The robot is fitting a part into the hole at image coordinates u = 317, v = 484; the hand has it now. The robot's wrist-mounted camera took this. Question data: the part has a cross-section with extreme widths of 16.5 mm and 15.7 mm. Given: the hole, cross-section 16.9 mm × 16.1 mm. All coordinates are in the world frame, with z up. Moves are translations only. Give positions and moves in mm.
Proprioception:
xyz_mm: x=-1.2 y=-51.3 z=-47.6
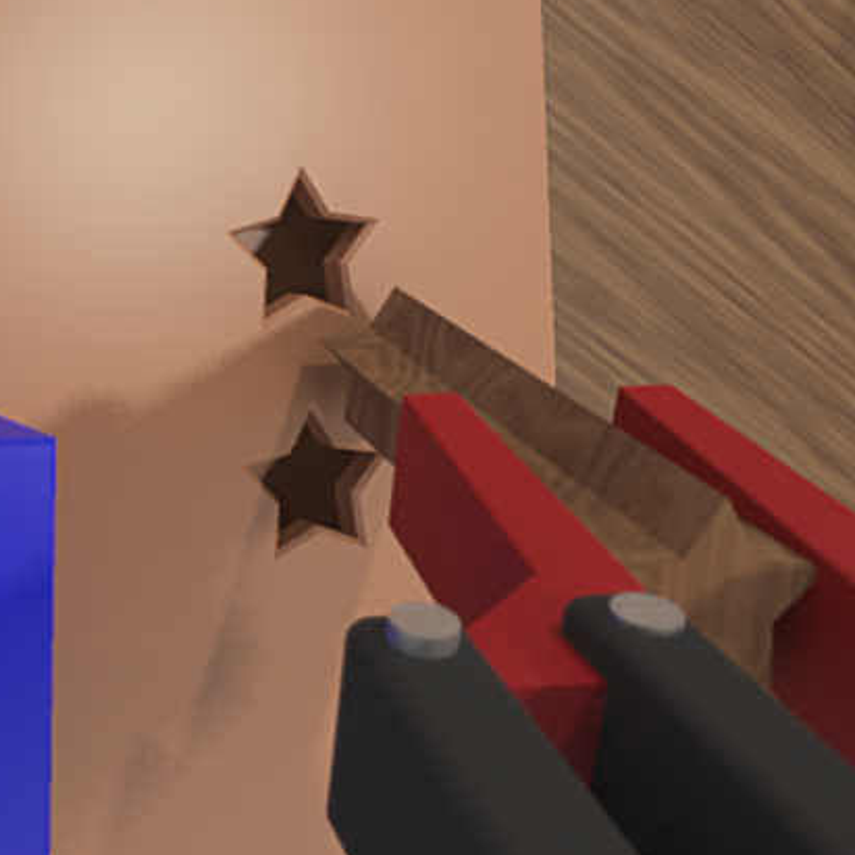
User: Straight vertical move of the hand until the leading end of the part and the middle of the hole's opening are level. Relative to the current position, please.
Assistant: x=0.0 y=0.0 z=-3.8
